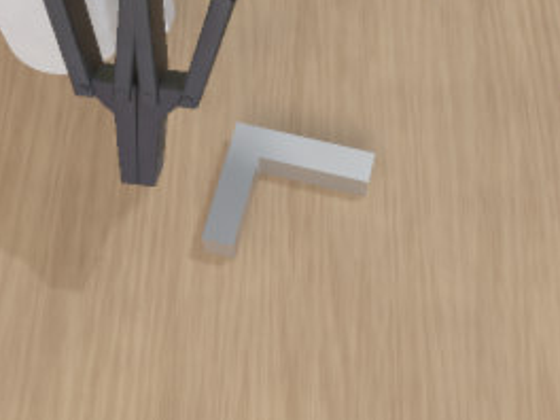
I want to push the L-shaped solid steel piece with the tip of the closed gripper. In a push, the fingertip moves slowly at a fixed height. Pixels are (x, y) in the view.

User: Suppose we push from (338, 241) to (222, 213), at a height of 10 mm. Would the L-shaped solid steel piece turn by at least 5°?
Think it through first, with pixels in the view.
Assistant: In the view, it goes mostly left.
The center of mass is at (274, 176).
The push's line passes below the center of mass.
Pushing left, below the center of mass, turns it clockwise.
Answer: Yes.
